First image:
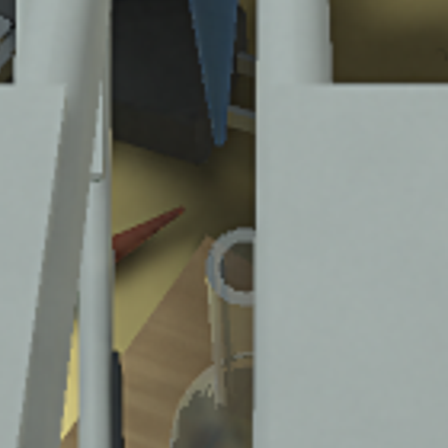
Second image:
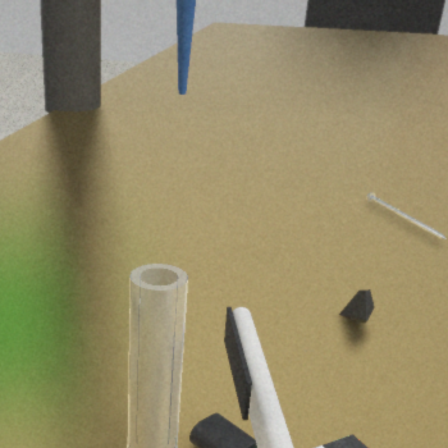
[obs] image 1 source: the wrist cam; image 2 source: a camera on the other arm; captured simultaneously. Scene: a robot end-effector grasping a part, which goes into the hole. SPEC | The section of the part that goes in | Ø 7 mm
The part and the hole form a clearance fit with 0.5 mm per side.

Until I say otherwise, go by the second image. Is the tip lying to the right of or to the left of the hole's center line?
right

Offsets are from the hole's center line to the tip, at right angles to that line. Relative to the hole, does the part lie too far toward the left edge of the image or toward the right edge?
It lies too far toward the right edge.

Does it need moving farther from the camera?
Yes.

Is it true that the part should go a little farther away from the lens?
Yes

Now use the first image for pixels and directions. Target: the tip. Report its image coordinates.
(219, 141)

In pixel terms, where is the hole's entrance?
(245, 266)

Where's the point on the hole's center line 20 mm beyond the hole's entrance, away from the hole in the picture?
(243, 205)

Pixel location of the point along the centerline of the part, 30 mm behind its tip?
(214, 23)

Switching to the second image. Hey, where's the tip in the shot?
(182, 93)

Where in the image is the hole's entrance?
(159, 276)

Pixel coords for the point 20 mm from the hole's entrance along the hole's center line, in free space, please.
(162, 183)

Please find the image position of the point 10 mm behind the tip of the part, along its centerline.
(184, 33)

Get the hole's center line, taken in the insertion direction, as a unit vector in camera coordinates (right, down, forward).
[-0.01, 0.87, 0.50]

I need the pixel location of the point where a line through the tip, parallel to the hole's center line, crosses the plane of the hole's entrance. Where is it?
(172, 279)

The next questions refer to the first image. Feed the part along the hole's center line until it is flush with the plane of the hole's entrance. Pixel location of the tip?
(227, 261)
